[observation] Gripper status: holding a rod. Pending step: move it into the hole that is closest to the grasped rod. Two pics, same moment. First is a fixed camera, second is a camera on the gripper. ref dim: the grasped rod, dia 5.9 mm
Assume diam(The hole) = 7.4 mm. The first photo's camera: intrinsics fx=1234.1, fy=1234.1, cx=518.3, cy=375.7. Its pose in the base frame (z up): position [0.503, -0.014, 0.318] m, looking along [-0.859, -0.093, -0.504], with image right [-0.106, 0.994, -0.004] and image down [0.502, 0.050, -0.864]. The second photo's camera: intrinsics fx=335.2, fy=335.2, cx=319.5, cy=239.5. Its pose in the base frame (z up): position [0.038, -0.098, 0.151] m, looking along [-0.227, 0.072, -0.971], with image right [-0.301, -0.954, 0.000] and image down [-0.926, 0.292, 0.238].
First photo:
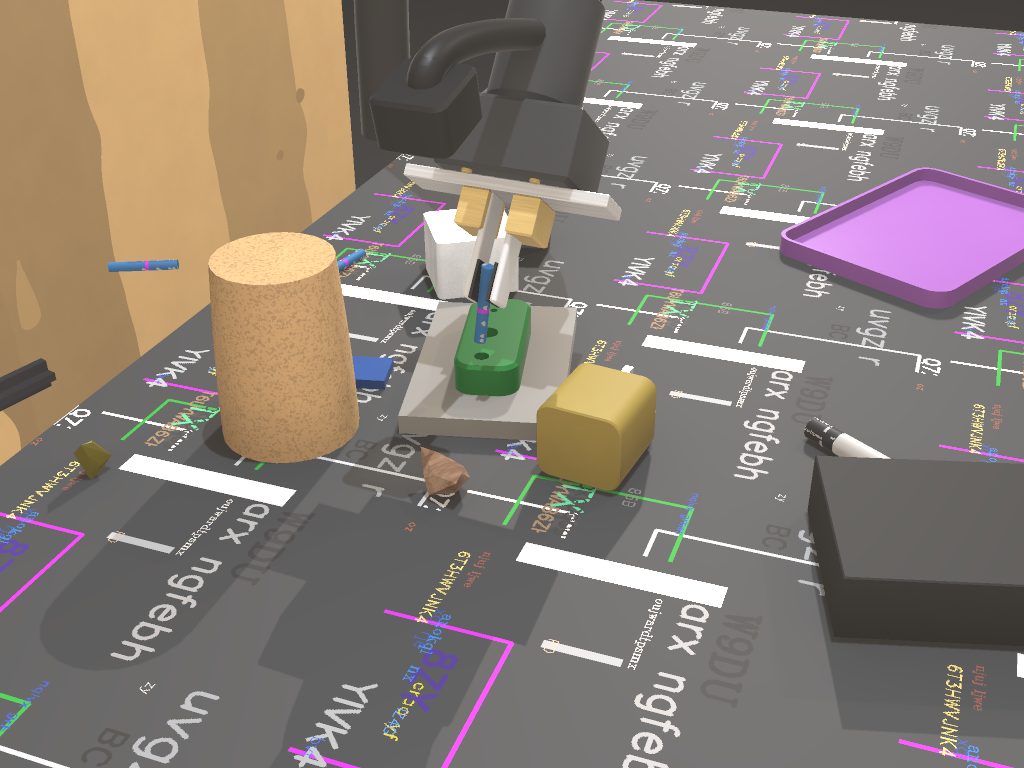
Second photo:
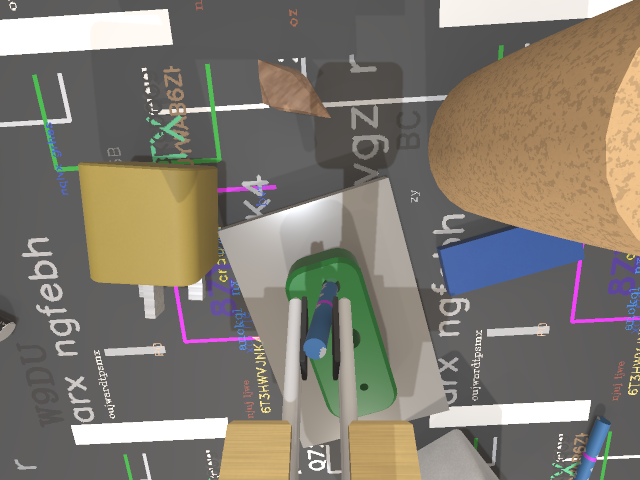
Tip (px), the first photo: [479, 340]
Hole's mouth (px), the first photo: [481, 356]
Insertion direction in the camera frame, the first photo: [0.00, 0.86, 0.50]
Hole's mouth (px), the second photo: [331, 286]
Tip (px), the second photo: [329, 288]
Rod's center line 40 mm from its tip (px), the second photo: [314, 348]
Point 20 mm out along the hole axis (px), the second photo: [333, 308]
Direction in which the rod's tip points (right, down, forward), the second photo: [0.12, -0.23, 0.96]
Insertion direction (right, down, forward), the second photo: [0.00, -0.24, 0.97]
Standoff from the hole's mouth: 10.2 mm
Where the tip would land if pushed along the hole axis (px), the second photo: [329, 279]
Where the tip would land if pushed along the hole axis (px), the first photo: [480, 359]
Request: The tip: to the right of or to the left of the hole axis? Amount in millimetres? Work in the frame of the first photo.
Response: Left, 0.6 mm
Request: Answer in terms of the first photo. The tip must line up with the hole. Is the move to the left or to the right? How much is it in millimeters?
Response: Right, 0.6 mm
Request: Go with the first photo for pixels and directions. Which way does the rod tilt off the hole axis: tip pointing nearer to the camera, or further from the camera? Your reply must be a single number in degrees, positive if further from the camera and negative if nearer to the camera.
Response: 3
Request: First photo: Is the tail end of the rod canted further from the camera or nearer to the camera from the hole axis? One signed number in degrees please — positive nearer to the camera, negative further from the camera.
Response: 3
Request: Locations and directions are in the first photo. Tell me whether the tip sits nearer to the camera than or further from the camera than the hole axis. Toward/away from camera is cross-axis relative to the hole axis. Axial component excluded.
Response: Nearer
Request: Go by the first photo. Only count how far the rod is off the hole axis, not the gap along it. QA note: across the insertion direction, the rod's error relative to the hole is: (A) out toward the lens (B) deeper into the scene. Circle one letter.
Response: A
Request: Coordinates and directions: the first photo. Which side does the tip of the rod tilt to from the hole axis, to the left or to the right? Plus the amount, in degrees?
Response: Left, 6°
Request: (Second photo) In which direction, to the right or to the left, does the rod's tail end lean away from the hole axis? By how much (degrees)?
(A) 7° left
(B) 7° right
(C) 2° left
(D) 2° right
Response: A
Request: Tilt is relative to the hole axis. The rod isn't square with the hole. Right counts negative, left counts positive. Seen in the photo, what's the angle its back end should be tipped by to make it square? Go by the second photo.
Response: -7°
